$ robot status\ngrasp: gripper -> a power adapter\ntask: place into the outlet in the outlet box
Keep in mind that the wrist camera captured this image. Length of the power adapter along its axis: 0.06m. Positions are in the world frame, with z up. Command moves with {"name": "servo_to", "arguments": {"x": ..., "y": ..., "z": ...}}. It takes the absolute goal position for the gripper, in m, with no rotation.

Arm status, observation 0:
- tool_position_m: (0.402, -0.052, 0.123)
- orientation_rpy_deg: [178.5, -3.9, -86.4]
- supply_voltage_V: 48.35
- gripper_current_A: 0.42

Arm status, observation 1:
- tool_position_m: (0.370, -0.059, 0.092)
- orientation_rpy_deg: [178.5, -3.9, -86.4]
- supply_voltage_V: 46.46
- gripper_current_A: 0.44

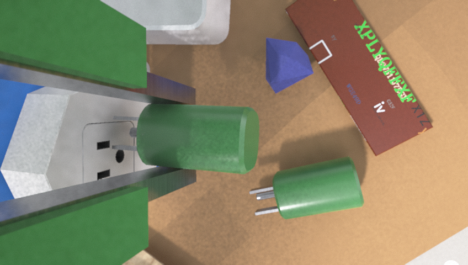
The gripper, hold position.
{"name": "servo_to", "arguments": {"x": 0.370, "y": -0.059, "z": 0.092}}
